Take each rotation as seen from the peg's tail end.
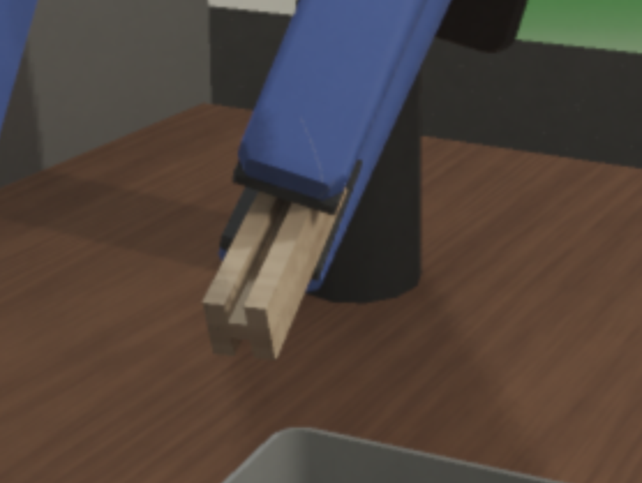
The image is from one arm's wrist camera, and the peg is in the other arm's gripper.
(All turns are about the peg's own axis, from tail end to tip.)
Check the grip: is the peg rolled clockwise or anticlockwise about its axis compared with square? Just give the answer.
clockwise
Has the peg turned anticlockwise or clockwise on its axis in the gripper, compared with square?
clockwise
